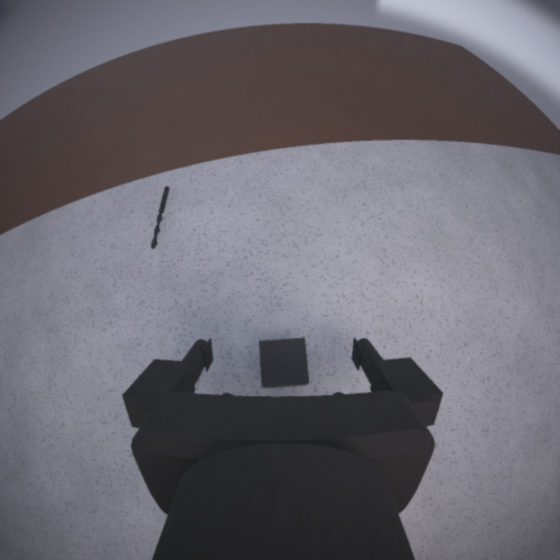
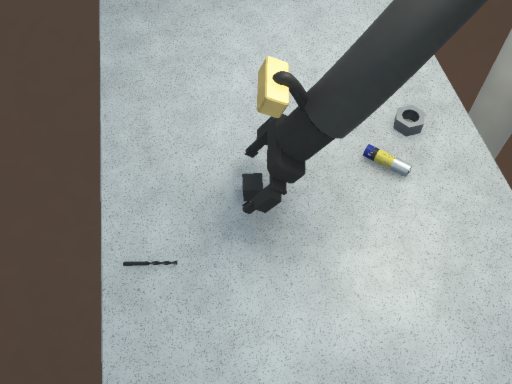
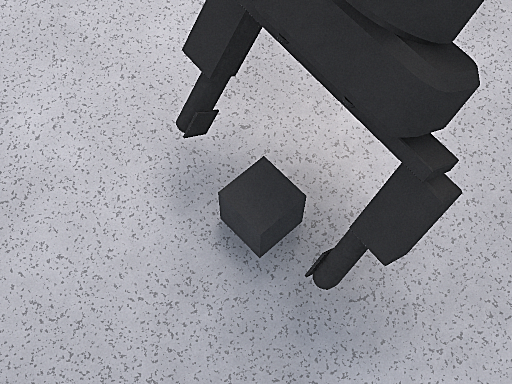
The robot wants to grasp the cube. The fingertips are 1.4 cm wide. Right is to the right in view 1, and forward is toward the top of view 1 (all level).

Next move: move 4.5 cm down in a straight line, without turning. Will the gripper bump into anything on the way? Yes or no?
Yes
